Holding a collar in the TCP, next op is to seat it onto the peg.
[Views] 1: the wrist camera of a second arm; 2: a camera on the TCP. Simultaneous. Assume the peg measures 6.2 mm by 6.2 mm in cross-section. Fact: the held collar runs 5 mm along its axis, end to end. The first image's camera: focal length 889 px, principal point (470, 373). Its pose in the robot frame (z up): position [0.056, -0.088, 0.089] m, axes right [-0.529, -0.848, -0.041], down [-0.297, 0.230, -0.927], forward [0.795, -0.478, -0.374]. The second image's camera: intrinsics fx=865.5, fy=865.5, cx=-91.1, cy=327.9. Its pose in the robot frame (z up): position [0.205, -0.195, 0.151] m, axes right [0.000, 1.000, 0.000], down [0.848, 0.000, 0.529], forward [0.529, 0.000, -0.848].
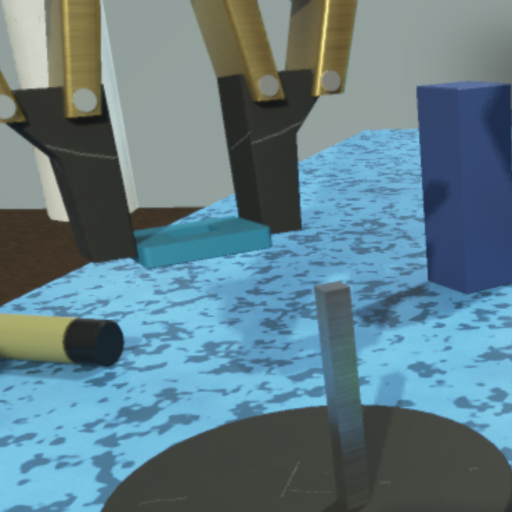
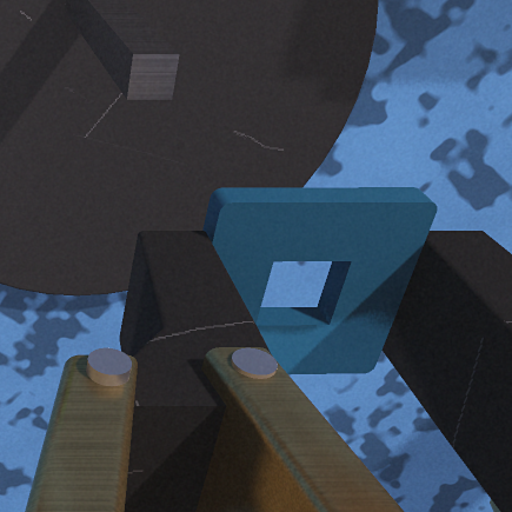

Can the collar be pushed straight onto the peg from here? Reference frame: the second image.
Not yet. Tilt the collar's tail end 4° up in the image, pivoting on its leading end. Move the collar 22 mm left and 27 mm up in the image. Then guide it straight on.
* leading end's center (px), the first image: (195, 250)
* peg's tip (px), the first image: (331, 286)
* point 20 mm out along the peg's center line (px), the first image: (322, 197)
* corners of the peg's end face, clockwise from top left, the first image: (313, 285), (338, 280), (350, 286), (324, 291)
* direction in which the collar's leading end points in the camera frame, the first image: [0.08, 0.94, 0.33]
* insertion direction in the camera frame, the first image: [0.04, 0.93, 0.37]
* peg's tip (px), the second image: (152, 77)
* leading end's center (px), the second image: (290, 276)
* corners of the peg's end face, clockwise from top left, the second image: (133, 53), (179, 53), (172, 99), (126, 99)
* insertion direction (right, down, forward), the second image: [0.00, -0.53, 0.85]
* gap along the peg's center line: 7 mm
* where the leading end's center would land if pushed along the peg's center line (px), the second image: (273, 254)
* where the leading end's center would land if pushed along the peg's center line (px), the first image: (199, 278)

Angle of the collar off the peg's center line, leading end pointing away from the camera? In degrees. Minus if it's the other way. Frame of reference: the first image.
-3

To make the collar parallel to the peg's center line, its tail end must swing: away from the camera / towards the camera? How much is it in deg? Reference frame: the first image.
towards, 3°

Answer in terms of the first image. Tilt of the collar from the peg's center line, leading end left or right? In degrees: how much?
right, 1°

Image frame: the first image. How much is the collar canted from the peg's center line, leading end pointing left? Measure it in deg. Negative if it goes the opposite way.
-1
